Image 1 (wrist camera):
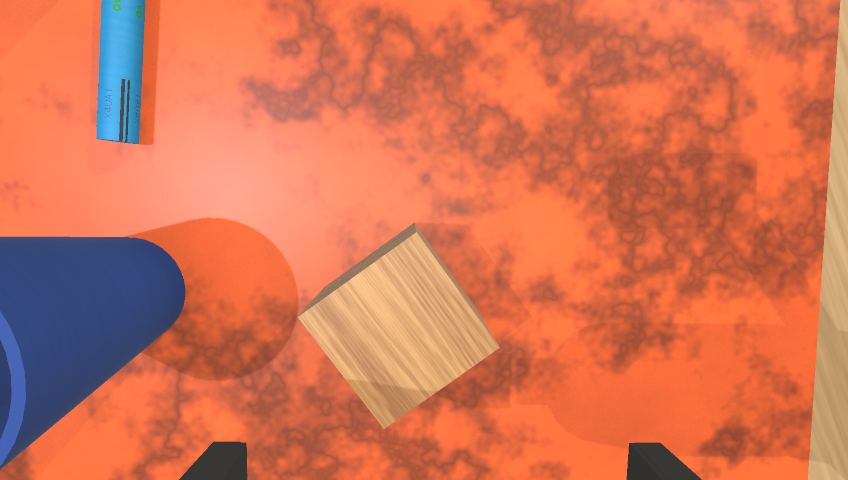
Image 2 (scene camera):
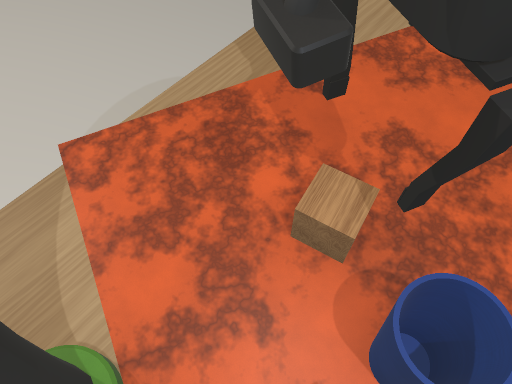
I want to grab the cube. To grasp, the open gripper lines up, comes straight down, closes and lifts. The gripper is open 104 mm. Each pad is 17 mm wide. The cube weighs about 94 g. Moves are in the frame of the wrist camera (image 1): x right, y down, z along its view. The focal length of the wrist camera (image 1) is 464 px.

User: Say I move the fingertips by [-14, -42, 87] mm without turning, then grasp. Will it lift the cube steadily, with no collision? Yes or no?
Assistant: Yes

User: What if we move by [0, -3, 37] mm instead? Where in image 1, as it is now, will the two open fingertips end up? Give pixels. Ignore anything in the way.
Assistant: [288, 408] and [580, 409]
